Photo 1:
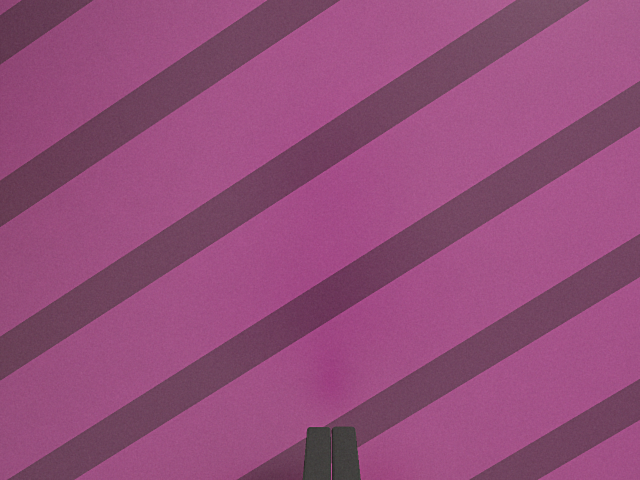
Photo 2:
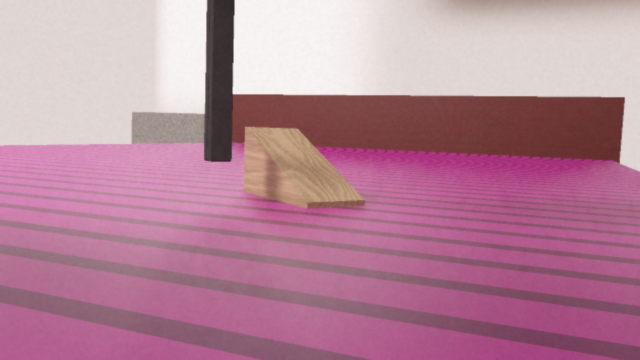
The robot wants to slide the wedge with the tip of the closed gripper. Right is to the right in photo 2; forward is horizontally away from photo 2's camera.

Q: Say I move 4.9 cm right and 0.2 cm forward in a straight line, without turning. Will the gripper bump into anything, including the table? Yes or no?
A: Yes
